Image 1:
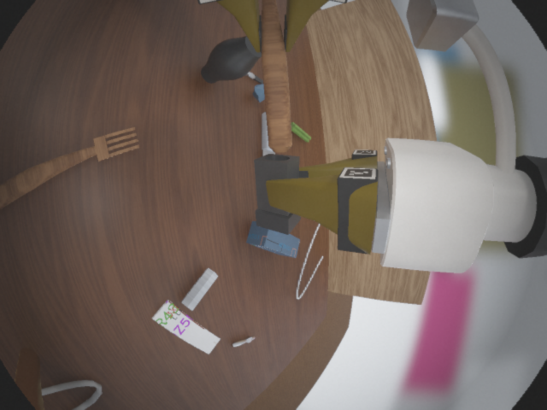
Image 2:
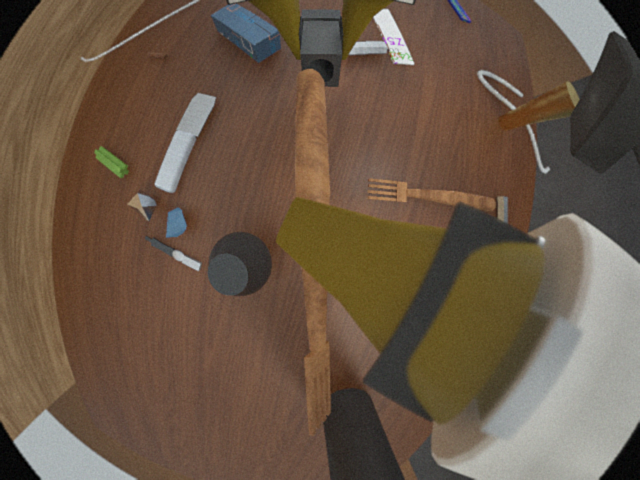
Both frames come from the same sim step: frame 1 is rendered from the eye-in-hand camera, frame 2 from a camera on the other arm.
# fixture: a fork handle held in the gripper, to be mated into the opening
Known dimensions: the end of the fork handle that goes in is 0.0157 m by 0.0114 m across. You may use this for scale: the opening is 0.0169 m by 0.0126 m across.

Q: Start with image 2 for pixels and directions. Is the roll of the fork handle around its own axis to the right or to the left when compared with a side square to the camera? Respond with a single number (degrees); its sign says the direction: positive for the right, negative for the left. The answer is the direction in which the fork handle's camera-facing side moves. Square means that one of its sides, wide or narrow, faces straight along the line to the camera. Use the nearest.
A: -25
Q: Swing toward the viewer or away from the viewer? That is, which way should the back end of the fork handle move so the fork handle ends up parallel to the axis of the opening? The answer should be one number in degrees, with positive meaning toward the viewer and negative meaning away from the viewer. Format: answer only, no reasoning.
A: 1
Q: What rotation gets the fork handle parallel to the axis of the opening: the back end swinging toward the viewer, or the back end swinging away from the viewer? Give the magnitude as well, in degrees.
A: toward, 1°
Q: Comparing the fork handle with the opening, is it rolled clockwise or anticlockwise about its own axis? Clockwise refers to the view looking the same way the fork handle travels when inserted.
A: anticlockwise
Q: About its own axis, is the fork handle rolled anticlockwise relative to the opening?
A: yes
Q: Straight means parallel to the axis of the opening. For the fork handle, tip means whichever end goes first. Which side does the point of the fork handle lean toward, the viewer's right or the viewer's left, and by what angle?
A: The viewer's left, 2°
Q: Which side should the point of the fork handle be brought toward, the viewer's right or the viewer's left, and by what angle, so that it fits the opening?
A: The viewer's right, 2°
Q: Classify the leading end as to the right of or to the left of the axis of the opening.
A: left
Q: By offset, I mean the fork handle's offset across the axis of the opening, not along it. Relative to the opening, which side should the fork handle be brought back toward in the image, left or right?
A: Right
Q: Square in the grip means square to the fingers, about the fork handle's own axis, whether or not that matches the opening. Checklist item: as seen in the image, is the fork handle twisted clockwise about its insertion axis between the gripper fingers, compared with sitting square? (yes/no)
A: Yes
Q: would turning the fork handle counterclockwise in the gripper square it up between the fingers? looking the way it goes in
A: yes
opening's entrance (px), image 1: (277, 157)
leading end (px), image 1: (280, 151)
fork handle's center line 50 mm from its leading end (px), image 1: (275, 76)
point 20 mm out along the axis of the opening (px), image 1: (276, 127)
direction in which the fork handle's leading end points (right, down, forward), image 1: [0.07, 0.87, 0.48]
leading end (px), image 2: (310, 75)
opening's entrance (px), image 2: (320, 71)
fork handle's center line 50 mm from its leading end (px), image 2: (312, 162)
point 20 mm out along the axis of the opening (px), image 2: (321, 98)
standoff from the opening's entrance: 3.5 mm
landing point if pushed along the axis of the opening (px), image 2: (310, 71)
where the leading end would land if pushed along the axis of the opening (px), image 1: (280, 156)
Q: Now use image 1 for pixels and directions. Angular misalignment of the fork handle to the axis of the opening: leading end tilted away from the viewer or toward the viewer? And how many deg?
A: away, 1°
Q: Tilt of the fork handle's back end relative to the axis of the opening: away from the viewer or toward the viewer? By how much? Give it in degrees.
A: toward, 1°
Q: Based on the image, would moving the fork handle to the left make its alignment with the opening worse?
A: No
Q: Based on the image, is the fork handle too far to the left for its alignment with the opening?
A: No
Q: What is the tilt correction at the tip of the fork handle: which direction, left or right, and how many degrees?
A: Left, 2°
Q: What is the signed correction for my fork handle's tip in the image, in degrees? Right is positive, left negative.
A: -2°
